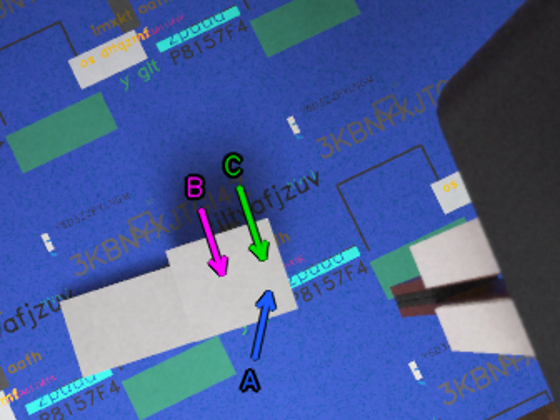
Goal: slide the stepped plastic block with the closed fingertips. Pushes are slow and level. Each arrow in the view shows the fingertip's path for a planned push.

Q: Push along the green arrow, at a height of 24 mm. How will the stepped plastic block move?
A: It slides, and turns clockwise by about 20° (seen from above).
